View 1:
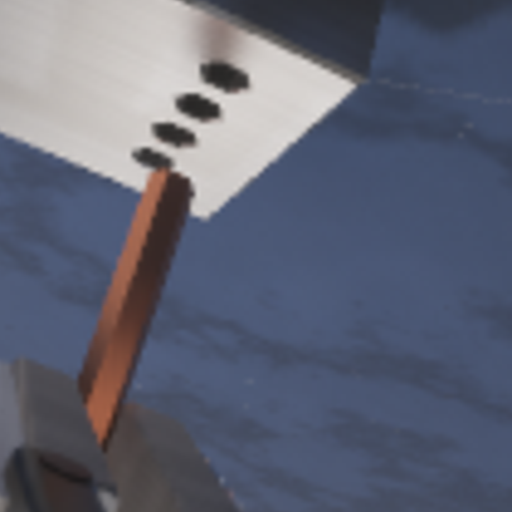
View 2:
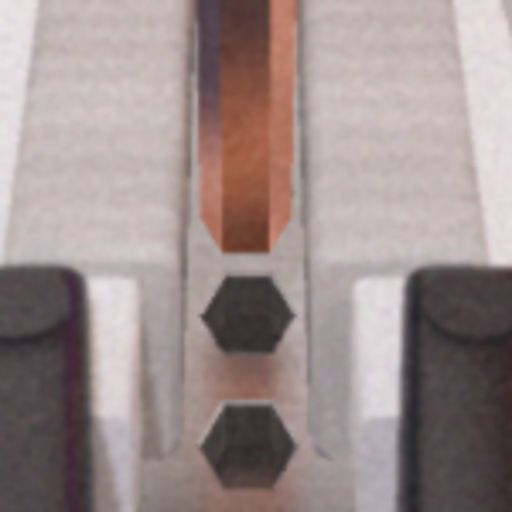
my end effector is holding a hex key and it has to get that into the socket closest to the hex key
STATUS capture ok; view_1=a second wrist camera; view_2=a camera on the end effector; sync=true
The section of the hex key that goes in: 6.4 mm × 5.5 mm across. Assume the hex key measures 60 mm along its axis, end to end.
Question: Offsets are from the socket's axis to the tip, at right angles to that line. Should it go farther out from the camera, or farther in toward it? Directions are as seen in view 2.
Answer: Farther in toward the camera, 2.1 mm.
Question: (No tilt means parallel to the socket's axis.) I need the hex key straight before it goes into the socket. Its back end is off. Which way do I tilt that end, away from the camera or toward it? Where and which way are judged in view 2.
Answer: Toward the camera.
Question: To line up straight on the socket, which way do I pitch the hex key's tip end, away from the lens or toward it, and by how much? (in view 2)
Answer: Away from the lens, 3°
